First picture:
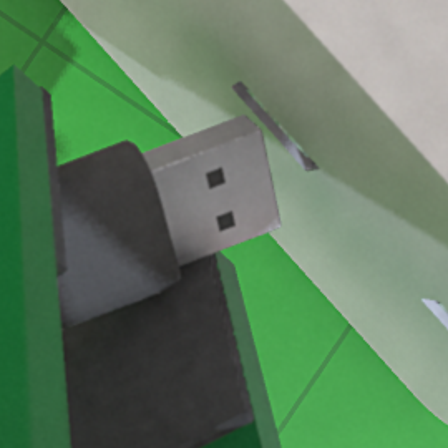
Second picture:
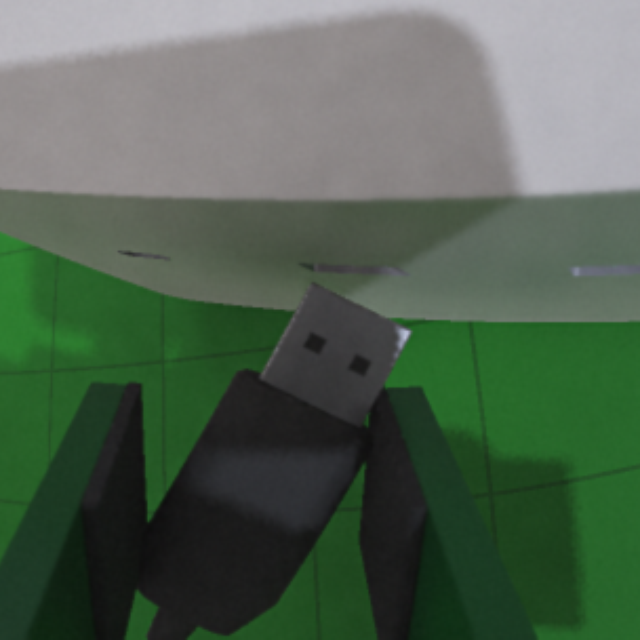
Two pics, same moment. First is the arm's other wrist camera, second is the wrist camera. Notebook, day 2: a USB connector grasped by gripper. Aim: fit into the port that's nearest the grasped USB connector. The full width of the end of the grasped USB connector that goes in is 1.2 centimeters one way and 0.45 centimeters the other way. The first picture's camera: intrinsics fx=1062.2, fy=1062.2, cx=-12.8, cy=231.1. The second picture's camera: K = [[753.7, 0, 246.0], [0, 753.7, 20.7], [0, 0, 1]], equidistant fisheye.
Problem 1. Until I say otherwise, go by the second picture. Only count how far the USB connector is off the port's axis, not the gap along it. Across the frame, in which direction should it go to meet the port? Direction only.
left
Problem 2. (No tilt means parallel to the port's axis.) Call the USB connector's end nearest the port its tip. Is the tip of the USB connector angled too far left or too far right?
Too far right
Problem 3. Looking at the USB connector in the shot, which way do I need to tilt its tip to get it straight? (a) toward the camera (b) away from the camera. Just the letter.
b
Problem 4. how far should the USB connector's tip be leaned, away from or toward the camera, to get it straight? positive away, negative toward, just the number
+8.4°
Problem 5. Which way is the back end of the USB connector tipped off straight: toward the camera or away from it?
The back end is tipped away from the camera.
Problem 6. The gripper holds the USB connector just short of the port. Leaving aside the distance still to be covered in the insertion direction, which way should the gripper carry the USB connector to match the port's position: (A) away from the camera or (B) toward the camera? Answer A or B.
A
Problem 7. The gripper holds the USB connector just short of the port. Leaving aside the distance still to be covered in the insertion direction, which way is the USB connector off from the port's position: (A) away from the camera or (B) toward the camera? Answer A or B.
B
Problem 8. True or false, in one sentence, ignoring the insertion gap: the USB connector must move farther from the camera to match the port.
True, it must move farther from the camera.
